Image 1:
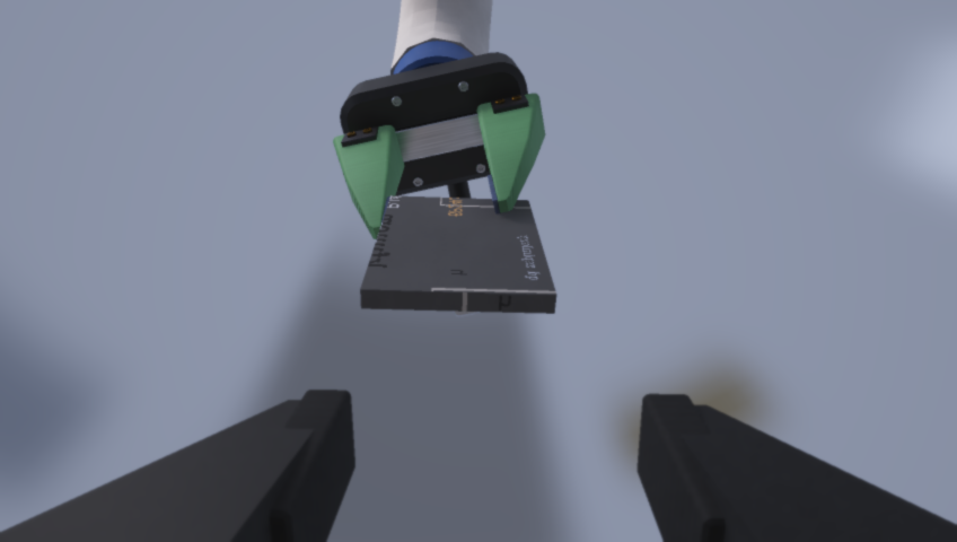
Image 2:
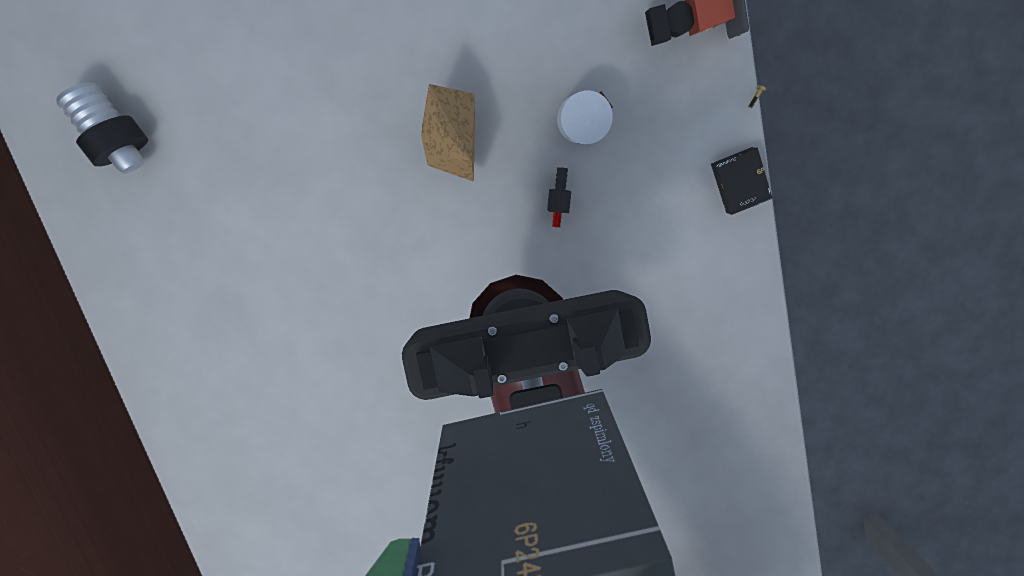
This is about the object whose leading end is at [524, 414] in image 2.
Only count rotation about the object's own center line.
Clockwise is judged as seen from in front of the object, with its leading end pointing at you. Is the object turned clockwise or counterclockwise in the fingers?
Clockwise
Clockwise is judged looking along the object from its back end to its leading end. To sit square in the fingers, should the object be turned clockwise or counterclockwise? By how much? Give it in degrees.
14° clockwise
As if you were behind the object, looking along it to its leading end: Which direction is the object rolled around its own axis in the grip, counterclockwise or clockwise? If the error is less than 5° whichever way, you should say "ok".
Counterclockwise
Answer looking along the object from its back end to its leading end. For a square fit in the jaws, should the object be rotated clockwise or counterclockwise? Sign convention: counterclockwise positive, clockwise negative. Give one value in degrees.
-14
